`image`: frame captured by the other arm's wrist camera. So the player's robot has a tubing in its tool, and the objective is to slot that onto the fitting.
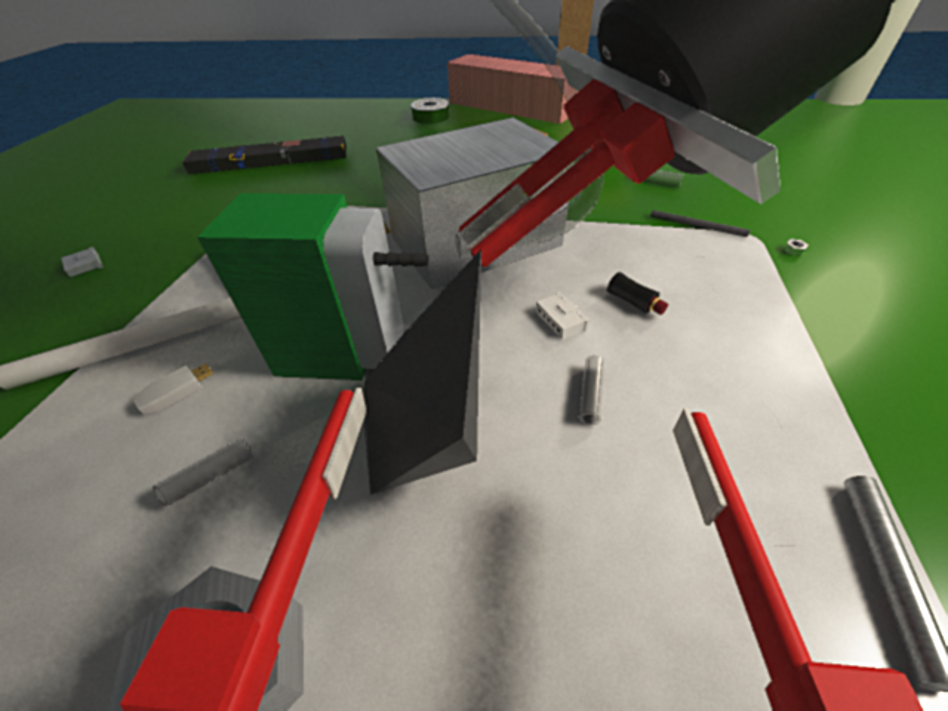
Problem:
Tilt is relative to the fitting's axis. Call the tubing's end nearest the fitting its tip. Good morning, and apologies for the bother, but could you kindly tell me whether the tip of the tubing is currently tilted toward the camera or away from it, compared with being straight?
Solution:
Toward
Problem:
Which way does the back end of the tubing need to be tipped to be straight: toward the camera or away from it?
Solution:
The back end needs to be tipped toward the camera.
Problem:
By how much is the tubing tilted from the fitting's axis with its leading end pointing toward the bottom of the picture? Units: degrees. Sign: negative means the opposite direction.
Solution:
11
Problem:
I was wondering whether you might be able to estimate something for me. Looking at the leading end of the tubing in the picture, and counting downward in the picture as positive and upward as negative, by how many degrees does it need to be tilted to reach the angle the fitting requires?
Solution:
-11°
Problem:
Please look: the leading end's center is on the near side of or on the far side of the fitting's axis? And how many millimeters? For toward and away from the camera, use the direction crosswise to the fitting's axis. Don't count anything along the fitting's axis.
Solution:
Unclear from this view: probably between 4 mm to the far side and 17 mm to the far side. A closer look or another angle would help.
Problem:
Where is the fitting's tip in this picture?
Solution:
[428, 260]
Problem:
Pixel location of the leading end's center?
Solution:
[458, 246]
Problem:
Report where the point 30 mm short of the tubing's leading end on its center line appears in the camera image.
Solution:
[531, 233]
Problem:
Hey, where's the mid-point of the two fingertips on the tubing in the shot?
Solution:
[469, 248]
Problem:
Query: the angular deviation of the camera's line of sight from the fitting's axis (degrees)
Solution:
79 deg
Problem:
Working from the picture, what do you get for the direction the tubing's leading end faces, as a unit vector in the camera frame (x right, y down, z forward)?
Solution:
[-0.96, 0.22, -0.18]
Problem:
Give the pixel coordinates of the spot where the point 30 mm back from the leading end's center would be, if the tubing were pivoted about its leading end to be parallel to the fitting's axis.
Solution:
[537, 247]
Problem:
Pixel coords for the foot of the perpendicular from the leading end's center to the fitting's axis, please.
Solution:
[456, 260]
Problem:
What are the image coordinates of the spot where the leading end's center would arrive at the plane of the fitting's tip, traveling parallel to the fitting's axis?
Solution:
[431, 245]
